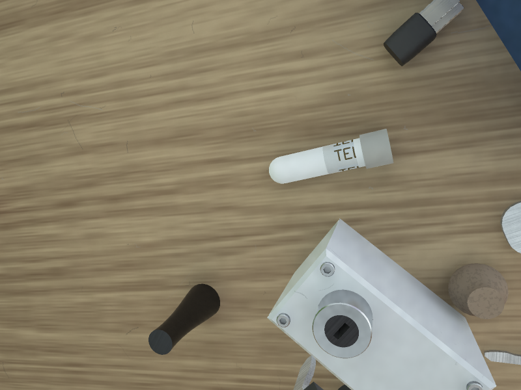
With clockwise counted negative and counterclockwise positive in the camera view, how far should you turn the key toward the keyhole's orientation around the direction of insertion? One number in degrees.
+6°
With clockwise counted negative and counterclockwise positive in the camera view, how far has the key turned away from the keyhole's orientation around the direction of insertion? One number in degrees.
-6°
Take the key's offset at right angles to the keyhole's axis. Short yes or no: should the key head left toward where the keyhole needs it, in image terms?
No
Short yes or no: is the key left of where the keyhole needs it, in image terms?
Yes
